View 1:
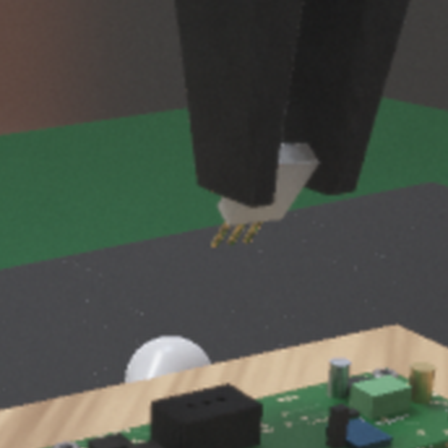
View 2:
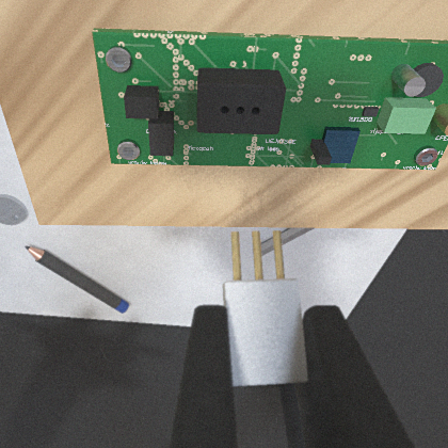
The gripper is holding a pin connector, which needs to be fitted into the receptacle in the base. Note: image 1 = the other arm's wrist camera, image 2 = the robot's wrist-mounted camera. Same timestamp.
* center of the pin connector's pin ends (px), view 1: (230, 242)
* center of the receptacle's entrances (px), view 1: (206, 402)
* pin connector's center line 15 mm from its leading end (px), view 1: (266, 186)
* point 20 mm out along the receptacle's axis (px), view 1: (211, 306)
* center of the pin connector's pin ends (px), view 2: (255, 231)
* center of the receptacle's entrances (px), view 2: (240, 110)
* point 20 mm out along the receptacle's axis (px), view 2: (248, 161)
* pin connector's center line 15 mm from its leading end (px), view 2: (262, 326)
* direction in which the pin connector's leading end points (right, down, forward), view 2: [-0.04, -0.96, 0.27]
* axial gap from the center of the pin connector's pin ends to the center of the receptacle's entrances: 33.8 mm
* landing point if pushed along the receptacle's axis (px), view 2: (239, 128)
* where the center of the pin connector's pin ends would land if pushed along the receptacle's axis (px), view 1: (220, 410)
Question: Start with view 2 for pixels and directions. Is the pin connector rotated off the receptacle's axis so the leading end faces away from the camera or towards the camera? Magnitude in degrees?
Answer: 35 deg towards
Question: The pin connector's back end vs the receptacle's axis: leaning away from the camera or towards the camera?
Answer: away
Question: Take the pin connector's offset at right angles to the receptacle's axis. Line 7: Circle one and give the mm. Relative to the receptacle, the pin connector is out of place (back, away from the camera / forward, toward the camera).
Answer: Back, away from the camera, 4.4 mm
